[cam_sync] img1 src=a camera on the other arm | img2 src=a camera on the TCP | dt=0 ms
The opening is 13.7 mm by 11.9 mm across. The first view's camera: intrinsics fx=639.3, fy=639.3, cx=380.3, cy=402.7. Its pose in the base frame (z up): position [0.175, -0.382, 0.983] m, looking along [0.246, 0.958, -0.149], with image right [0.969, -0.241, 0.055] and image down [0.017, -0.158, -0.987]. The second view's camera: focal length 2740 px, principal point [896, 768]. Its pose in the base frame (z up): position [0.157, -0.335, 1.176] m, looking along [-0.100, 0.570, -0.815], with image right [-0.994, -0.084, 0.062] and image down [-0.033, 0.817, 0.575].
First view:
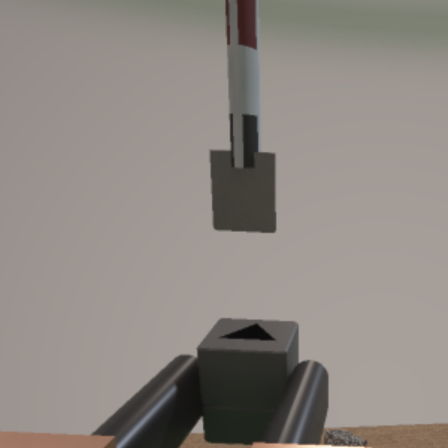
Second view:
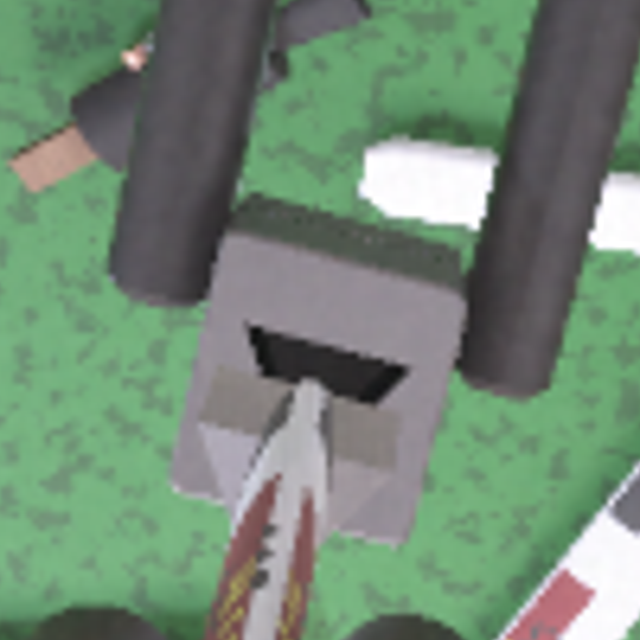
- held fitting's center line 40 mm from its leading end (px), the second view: [256, 621]
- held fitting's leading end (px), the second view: [298, 436]
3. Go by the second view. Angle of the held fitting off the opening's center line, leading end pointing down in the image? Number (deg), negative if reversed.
-3.4
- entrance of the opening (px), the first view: [250, 333]
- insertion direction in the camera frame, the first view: [-0.04, 0.90, 0.43]
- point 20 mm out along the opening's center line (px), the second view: [308, 446]
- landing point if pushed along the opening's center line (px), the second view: [311, 372]
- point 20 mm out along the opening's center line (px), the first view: [246, 247]
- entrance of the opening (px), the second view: [317, 392]
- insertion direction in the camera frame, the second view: [-0.16, -0.33, 0.93]
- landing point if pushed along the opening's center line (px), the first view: [253, 336]
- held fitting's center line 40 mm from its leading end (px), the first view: [242, 16]
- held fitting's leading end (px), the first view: [248, 229]
